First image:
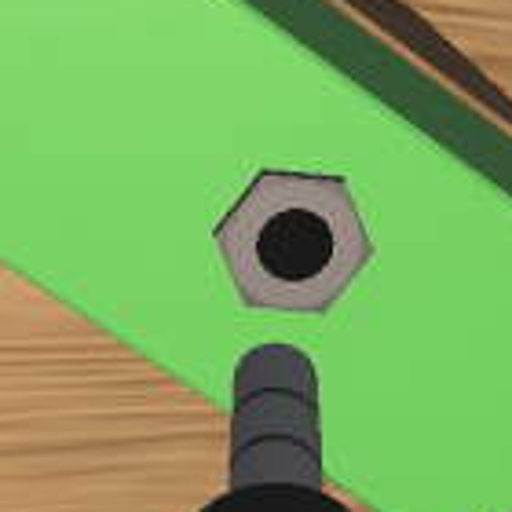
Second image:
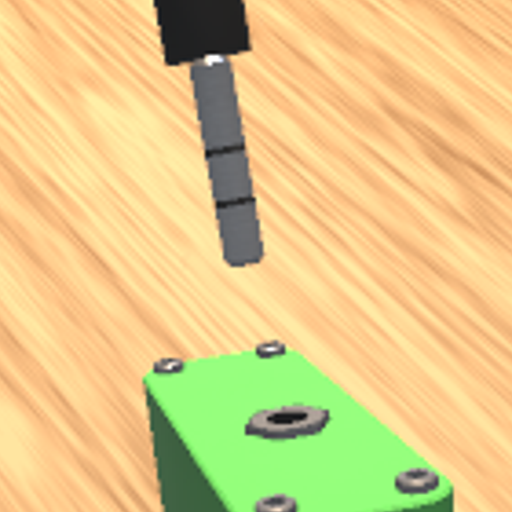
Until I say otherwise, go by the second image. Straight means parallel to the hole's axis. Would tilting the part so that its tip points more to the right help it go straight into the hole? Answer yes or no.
no
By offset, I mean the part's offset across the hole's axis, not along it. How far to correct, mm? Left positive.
-4.1 mm
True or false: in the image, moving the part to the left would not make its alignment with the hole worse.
False
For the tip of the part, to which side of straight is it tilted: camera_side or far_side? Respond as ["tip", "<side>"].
["tip", "camera_side"]
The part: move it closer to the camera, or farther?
Closer
